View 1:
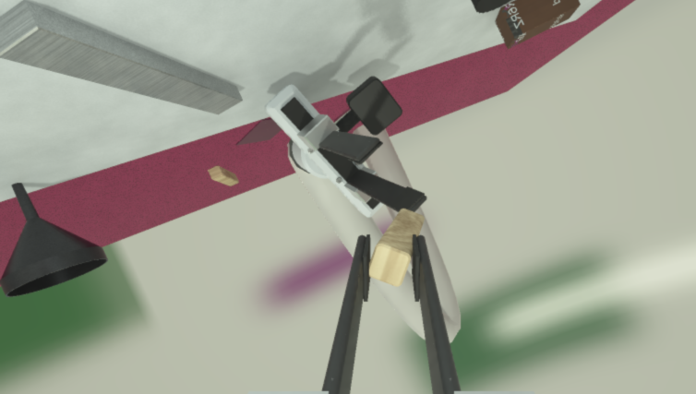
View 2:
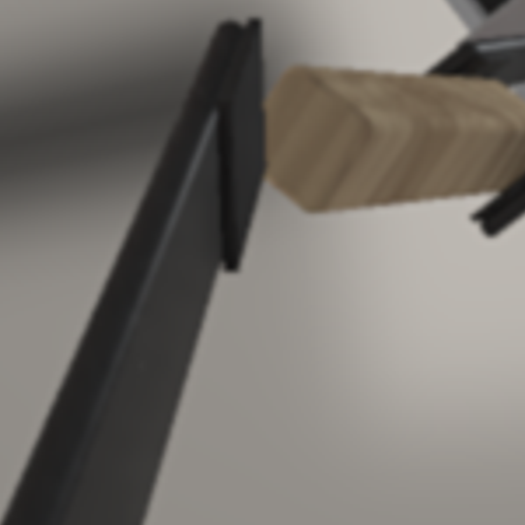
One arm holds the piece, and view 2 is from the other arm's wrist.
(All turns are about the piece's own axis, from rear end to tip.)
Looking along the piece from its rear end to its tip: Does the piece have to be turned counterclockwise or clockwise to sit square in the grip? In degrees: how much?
Counterclockwise, 19°

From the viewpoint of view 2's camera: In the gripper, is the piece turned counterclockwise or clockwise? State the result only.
Counterclockwise

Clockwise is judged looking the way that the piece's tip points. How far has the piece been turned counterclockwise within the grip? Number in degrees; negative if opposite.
-19
